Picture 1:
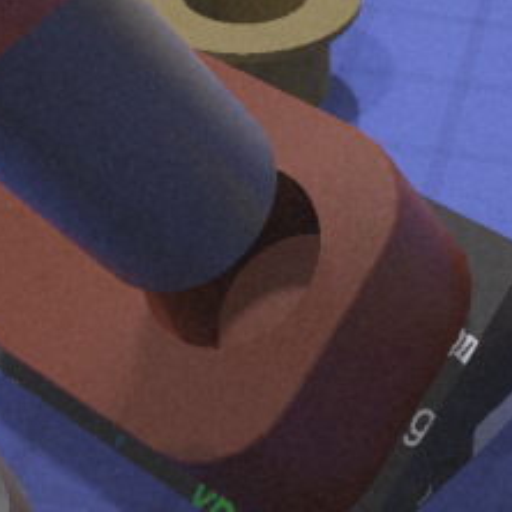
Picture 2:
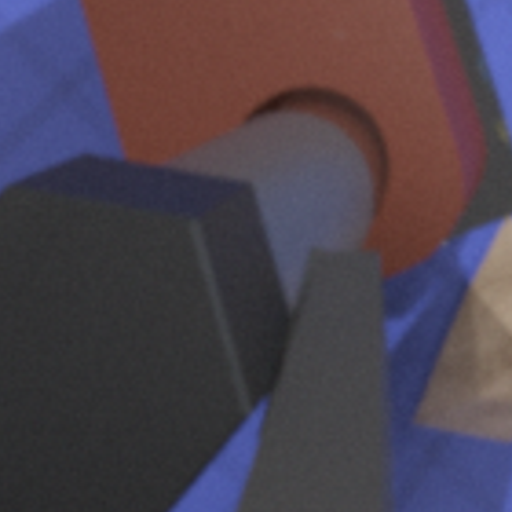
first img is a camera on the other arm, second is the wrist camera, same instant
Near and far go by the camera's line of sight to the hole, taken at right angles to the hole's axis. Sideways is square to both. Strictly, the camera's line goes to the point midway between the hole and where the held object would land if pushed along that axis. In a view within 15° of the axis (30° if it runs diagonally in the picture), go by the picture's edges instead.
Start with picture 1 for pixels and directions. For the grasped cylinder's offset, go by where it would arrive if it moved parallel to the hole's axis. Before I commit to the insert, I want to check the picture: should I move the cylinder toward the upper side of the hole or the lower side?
Move it toward the lower side in the picture.

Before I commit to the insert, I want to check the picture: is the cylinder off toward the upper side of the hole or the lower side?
It's off toward the upper side in the picture.

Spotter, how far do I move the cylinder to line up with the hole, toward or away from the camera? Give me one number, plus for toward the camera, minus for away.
-1.4 mm

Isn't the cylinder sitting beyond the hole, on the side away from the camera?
No
